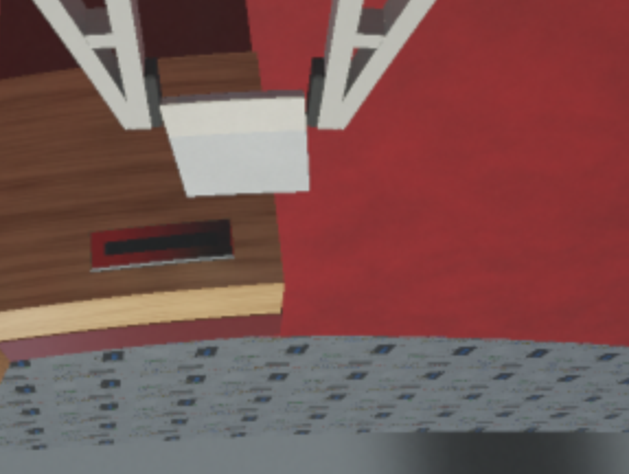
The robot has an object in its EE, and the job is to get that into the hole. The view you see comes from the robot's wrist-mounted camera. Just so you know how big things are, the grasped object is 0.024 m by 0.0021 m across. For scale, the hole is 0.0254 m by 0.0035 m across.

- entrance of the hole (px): (160, 243)
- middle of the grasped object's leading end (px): (248, 189)
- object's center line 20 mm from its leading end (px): (238, 134)
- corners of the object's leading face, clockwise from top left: (187, 188), (309, 182), (309, 191), (187, 196)
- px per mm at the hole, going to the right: 4.5
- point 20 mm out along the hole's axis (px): (153, 202)
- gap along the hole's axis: 24 mm
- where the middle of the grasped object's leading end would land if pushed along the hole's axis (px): (246, 240)
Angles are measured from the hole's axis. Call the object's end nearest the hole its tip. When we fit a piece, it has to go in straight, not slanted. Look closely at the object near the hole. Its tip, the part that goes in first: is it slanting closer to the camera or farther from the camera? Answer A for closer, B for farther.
A
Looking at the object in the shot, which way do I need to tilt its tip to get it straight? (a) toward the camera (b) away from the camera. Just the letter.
b
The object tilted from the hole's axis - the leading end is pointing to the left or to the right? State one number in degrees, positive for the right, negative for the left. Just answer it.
+5.6
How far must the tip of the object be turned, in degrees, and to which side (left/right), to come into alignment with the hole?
5.6 degrees, left
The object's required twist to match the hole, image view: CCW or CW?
CCW
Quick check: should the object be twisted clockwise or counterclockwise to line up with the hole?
counterclockwise
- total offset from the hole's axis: 19 mm
